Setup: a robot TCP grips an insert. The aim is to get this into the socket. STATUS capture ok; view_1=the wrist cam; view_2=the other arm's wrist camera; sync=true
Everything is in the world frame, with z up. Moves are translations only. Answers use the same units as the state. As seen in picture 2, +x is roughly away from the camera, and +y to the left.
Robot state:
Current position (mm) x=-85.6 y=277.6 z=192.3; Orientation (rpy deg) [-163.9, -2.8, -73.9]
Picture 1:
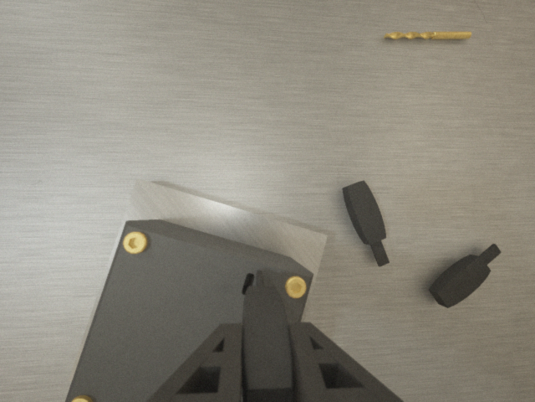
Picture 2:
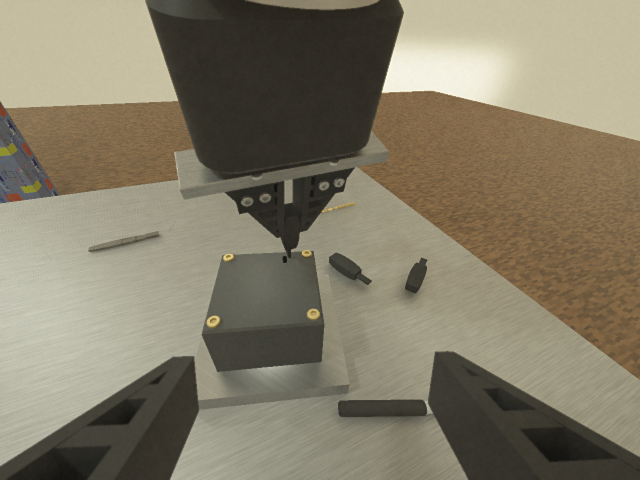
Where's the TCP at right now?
x=-85.6 y=277.6 z=192.3
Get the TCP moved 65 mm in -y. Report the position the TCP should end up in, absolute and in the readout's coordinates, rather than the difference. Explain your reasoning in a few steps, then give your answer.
Now at x=-85.6 y=277.6 z=192.3
Move by x=0.0 y=-65.0 z=0.0
x: -85.6 + 0.0 = -85.6
y: 277.6 - 65.0 = 212.6
z: 192.3 + 0.0 = 192.3
Final answer: x=-85.6 y=212.6 z=192.3
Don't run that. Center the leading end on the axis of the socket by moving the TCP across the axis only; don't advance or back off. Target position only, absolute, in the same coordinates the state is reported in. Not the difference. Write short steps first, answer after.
Now at x=-85.6 y=277.6 z=192.3
Move by x=-3.0 y=2.7 z=0.0
x: -85.6 - 3.0 = -88.6
y: 277.6 + 2.7 = 280.3
z: 192.3 + 0.0 = 192.3
Final answer: x=-88.6 y=280.3 z=192.3
